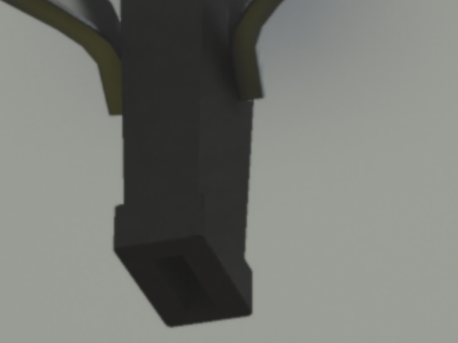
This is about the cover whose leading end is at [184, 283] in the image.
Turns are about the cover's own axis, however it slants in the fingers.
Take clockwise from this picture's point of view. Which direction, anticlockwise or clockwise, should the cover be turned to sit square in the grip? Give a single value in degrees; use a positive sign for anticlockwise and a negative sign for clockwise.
-11
